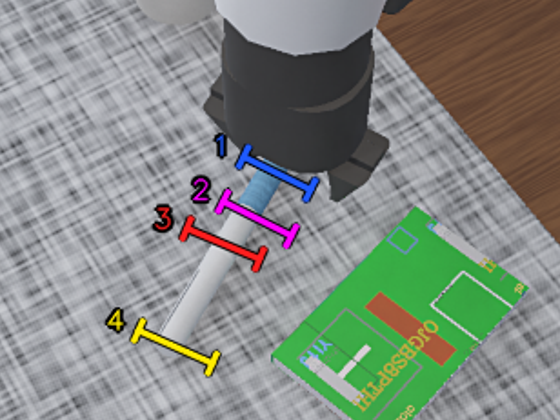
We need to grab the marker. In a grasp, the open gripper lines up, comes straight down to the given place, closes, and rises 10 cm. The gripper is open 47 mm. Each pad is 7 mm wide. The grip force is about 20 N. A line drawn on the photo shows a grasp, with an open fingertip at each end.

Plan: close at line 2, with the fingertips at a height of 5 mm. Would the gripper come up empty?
No
